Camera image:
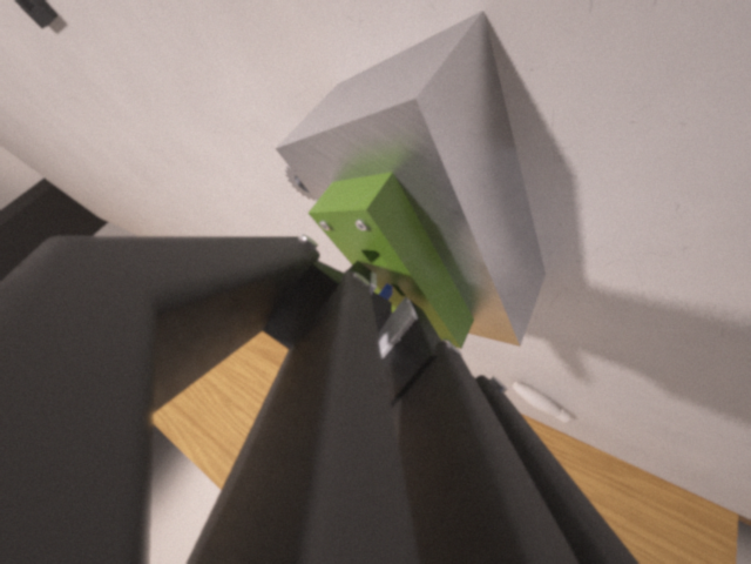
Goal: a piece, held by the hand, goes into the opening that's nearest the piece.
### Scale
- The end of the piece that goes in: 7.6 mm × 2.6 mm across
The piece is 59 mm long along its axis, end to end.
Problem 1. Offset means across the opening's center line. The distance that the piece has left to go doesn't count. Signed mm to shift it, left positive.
-3.5 mm
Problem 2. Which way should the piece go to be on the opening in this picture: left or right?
right
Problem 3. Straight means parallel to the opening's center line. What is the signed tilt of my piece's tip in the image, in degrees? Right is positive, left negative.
5°
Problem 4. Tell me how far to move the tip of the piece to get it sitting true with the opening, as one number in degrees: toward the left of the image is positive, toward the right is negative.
5°
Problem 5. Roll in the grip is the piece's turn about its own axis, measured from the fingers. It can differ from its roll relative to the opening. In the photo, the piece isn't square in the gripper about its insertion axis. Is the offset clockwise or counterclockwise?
Counterclockwise
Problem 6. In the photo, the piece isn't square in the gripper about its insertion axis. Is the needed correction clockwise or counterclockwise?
Clockwise
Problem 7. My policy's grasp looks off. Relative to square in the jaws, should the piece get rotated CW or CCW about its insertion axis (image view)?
CW
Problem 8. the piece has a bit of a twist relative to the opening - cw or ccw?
cw
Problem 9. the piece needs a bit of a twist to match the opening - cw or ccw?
ccw
